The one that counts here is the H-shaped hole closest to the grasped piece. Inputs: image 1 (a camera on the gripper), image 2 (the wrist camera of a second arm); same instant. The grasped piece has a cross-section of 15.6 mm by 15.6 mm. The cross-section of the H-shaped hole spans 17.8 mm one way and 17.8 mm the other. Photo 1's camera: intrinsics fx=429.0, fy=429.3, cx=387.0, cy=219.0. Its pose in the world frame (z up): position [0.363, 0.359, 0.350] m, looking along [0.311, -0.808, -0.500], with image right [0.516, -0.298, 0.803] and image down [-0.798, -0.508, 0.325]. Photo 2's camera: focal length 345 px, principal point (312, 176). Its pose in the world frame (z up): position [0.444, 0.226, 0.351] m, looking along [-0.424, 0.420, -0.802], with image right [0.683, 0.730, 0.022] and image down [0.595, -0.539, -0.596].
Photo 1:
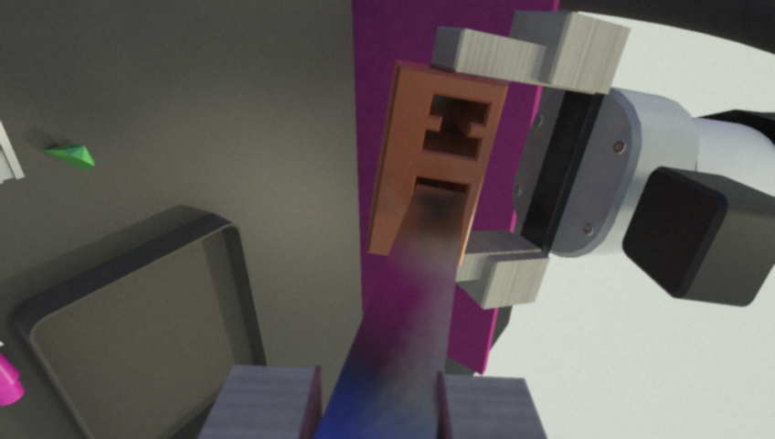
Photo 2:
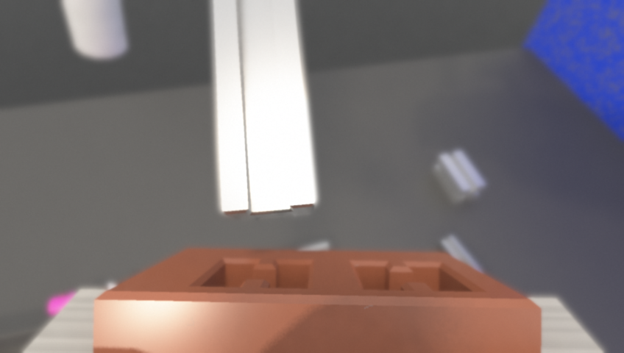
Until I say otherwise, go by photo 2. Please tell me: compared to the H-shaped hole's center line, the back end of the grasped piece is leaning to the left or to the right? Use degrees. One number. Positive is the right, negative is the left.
-5
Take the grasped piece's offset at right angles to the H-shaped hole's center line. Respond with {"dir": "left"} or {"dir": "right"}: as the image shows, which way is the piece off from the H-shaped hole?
{"dir": "right"}
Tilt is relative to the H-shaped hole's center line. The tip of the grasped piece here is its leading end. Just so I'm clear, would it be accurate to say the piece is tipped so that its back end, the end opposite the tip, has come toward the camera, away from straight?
No
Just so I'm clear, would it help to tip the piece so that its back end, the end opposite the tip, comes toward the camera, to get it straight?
Yes
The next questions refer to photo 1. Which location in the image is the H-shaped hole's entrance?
(436, 205)
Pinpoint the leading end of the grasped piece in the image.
(437, 210)
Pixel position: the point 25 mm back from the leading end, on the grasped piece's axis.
(427, 250)
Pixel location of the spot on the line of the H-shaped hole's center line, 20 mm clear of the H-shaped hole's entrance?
(444, 229)
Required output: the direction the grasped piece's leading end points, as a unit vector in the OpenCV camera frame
[0.21, -0.44, 0.87]
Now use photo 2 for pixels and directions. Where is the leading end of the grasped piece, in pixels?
(273, 215)
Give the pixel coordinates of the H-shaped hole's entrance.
(260, 271)
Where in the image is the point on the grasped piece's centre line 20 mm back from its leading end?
(265, 116)
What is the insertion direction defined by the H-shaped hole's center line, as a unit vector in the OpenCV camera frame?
[-0.01, 1.00, -0.01]
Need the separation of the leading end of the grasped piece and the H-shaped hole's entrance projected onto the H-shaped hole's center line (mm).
10.3
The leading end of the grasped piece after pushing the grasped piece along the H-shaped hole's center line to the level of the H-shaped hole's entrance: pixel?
(272, 269)
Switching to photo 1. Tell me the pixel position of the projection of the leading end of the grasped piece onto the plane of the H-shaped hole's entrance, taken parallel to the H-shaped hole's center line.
(434, 199)
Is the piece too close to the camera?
Yes.
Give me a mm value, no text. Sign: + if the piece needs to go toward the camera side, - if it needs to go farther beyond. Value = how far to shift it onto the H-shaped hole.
-2.4
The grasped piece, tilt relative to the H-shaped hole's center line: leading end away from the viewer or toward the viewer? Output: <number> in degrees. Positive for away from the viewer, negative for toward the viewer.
0
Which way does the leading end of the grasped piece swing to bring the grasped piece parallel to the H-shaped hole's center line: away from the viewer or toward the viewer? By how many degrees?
0 degrees
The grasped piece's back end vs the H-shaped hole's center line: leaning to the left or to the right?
Left
